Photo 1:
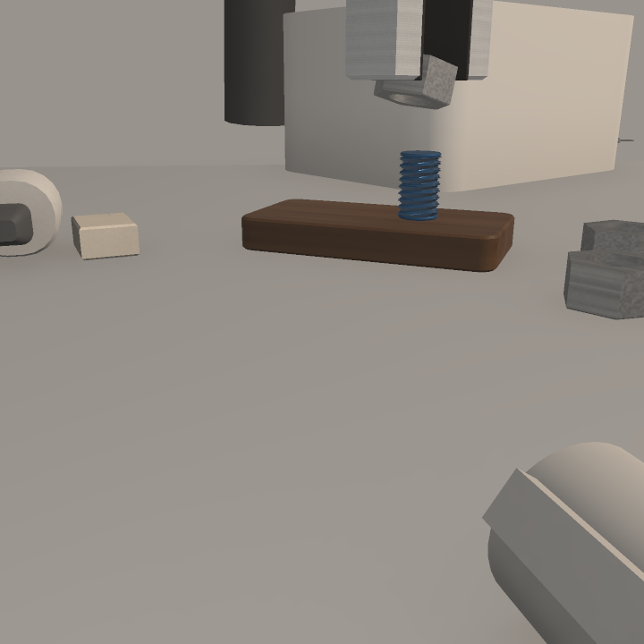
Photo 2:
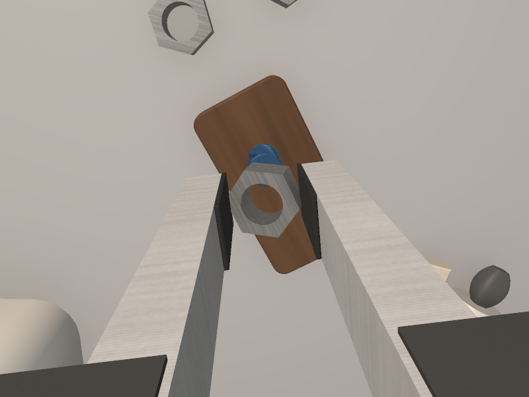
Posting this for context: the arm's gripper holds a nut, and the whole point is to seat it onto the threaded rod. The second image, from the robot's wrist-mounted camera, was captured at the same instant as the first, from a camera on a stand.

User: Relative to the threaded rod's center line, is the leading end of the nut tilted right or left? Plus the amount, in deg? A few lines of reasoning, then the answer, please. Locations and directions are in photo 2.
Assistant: Leading end at [269, 193]
10 mm back along its center line: [261, 204]
If it were straight, that would be at [270, 204]
The difference has a component of 8.9 px left
At about 3.47 px/mm, that's 8.9 / 3.47 = 2.6 mm
Its rear end leans asin(2.6 / 10) = 15° that way, so its leading end points right
=> right, 15°
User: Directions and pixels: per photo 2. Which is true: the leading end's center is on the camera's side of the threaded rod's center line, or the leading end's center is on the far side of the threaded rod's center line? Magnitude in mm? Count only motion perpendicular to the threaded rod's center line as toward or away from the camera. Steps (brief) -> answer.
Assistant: Photo 2: leading end at [269, 193], threaded rod at [265, 170]
Photo 1: leading end at [410, 100], threaded rod at [420, 152]
Let g be the gap along the axis, d the offset away from photo 2's camera, and s the offset to the right in photo 2
s ≈ -0.1 mm
In photo 2 it looks 7.4 mm out along the axis: 0.25 g + 0.97 d = 7.4
In photo 1 it looks 14.0 mm out along the axis: 1.0 g + 0.05 d - 0.08 s = 14.0
Solving: g = 13.8 mm, d = 4.1 mm
=> far side, 4.1 mm
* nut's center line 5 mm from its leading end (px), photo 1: [414, 81]
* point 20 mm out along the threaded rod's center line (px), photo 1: [424, 76]
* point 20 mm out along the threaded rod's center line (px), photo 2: [268, 187]
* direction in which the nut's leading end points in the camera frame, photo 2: [0.22, -0.31, 0.92]
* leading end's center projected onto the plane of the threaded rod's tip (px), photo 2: [267, 181]
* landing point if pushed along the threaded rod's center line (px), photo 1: [408, 151]
